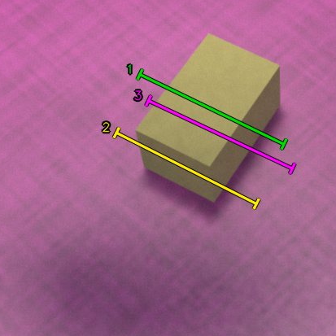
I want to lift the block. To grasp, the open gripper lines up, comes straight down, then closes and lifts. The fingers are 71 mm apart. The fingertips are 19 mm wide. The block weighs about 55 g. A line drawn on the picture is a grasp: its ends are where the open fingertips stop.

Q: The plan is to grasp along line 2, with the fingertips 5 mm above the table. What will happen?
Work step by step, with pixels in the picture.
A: Open fingertips: [116, 132] and [256, 203]
Way in: clear.
The fingers overlap it by 25 mm from their tips.
Width at the pads: 35 mm
Once gripped, the pads press on it head-on.
Weight: about 55 g
Center of mass: [211, 116], 24 mm horizontally from the middle of where it's gripped
The pads can hold that.
Answer: It's held firmly, and lifts cleanly.
